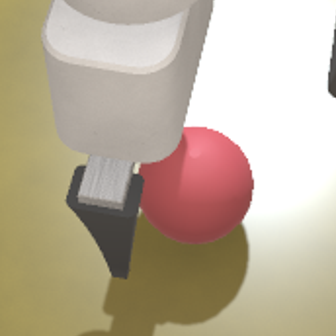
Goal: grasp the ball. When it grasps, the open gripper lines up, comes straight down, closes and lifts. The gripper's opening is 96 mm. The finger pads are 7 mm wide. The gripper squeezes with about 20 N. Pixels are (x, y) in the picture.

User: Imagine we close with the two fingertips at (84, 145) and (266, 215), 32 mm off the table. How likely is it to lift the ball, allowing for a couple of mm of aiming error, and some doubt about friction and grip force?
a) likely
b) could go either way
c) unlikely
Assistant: a
